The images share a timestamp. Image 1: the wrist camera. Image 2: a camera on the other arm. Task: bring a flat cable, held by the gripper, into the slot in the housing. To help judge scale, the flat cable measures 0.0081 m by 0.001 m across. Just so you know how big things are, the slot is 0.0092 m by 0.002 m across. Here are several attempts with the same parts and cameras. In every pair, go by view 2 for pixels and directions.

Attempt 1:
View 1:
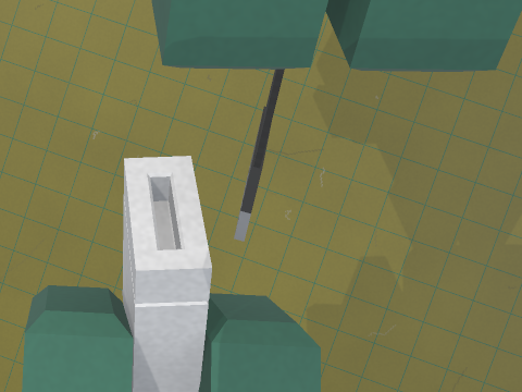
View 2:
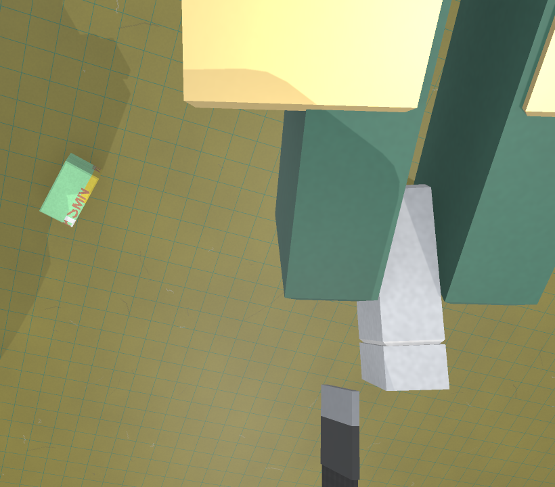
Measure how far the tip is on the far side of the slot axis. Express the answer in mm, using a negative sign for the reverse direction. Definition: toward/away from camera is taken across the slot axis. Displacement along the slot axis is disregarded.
-2.0

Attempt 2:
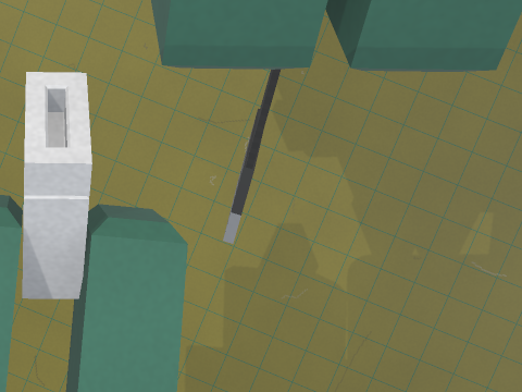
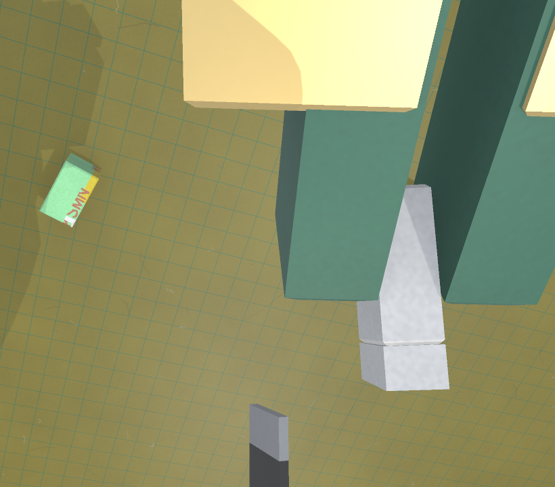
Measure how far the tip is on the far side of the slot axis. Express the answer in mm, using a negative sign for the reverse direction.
-16.2
